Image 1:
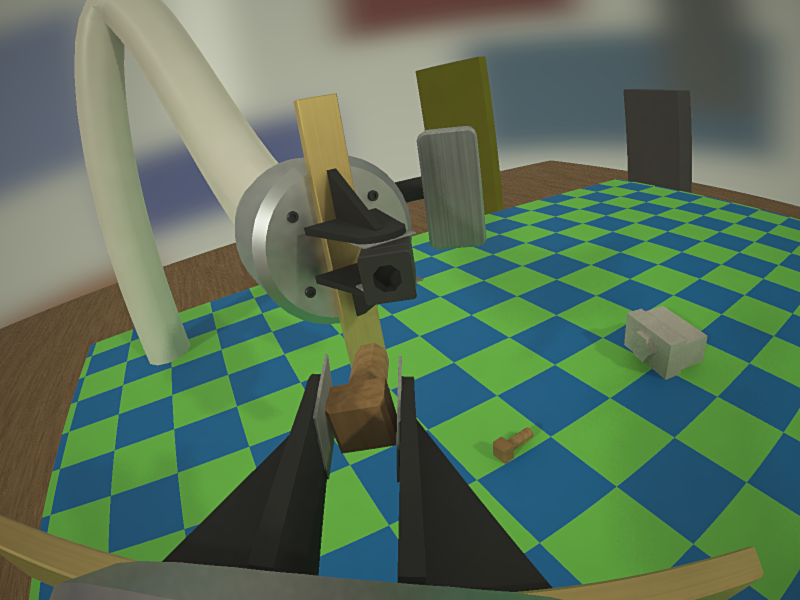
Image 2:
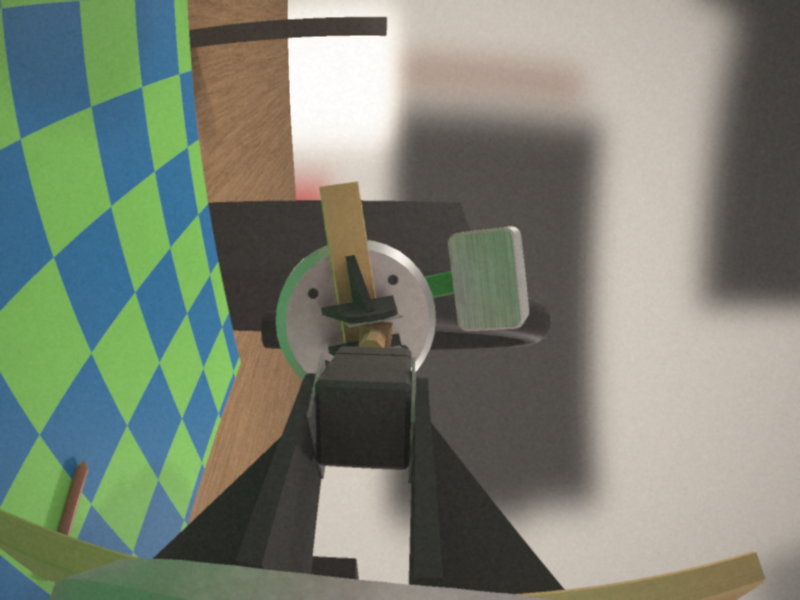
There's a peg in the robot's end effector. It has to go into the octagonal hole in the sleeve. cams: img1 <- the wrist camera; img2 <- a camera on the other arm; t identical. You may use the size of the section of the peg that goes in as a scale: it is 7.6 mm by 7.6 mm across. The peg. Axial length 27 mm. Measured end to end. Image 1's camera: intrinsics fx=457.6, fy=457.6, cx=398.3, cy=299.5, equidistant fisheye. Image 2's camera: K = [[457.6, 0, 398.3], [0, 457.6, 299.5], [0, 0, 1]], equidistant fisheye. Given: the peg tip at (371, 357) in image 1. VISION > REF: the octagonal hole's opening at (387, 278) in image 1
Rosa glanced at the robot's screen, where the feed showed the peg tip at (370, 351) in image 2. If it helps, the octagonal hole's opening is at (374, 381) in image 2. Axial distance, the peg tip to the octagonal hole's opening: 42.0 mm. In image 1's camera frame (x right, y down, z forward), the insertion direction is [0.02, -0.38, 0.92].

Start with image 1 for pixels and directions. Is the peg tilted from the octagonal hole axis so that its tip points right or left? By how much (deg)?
0.0°
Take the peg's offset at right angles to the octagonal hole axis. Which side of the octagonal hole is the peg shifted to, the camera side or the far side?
The far side, 5 mm.
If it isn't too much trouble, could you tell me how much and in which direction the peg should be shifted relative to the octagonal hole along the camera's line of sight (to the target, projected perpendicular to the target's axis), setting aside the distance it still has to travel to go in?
5 mm toward the camera
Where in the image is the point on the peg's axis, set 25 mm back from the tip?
(362, 422)
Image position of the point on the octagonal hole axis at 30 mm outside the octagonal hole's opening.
(381, 318)
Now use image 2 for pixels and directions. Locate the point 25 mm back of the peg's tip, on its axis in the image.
(376, 336)
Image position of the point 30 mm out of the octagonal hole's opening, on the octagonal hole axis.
(382, 352)
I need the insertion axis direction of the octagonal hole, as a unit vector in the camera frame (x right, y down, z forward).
[-0.02, 0.11, -0.99]
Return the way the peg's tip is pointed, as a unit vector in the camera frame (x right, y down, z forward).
[-0.02, 0.11, -0.99]
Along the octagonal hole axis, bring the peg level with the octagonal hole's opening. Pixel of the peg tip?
(355, 391)
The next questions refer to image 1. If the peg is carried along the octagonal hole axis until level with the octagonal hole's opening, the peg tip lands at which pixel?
(381, 292)
